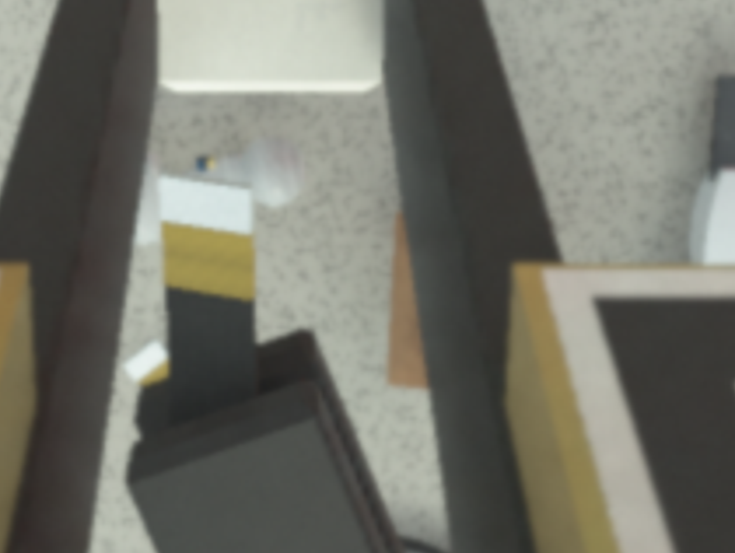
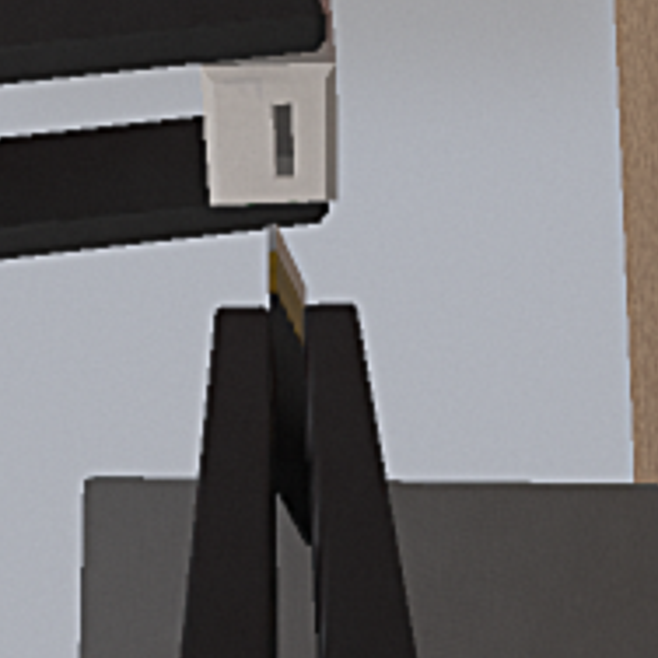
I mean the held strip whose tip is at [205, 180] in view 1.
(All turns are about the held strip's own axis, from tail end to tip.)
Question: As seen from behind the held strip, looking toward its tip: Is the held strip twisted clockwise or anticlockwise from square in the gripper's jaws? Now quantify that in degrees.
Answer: Anticlockwise, 19 degrees
